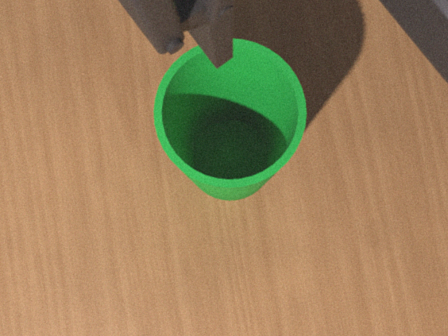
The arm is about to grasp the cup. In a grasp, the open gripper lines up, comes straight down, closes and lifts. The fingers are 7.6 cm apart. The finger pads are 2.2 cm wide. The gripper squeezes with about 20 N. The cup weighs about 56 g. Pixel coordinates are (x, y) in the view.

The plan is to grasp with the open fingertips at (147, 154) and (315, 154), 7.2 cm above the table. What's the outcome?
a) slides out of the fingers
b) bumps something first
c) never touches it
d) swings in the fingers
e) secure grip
e
